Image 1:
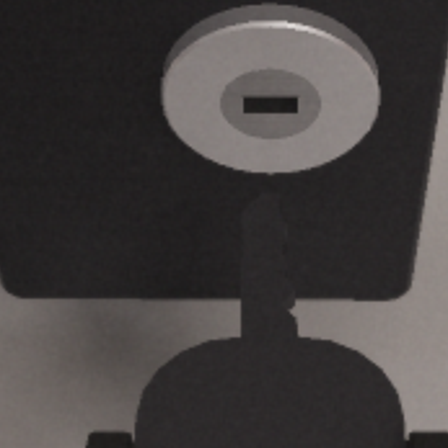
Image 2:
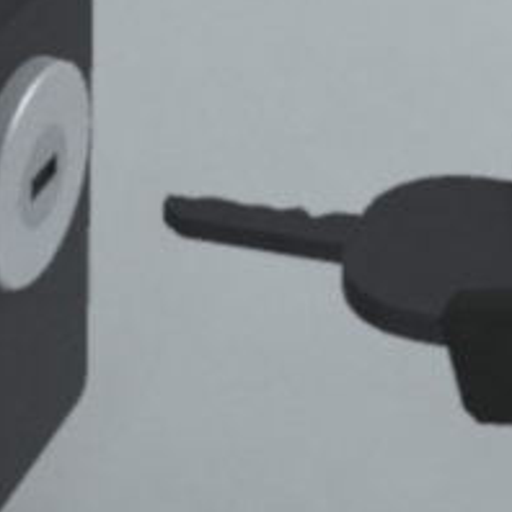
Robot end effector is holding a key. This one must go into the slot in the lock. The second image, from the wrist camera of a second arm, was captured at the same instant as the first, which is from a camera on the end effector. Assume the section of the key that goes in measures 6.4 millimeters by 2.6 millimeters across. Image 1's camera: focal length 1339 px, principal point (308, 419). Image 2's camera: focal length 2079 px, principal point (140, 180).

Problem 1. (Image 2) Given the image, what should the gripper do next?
Tilt the key's tail end 5° toward the bottom of the picture and 3° to the far side, pivoting on its tip. Then push it straight in.
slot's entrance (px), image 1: (270, 104)
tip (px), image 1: (270, 201)
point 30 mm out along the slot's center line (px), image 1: (269, 306)
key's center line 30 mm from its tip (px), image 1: (270, 408)
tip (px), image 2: (166, 208)
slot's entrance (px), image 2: (43, 177)
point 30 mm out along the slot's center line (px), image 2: (294, 240)
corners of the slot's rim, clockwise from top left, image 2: (56, 151), (56, 173), (30, 203), (30, 180)
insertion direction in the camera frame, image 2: [-0.92, -0.23, 0.31]
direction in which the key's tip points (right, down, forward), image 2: [-0.92, -0.15, 0.35]
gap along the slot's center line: 15.0 mm
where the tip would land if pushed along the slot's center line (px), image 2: (43, 177)
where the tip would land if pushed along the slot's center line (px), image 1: (270, 105)
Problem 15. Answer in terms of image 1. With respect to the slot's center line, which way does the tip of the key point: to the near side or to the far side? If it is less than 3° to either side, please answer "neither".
far side
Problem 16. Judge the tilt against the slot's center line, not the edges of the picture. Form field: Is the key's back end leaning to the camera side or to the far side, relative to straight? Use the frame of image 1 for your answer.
The back end leans 5° to the camera side.
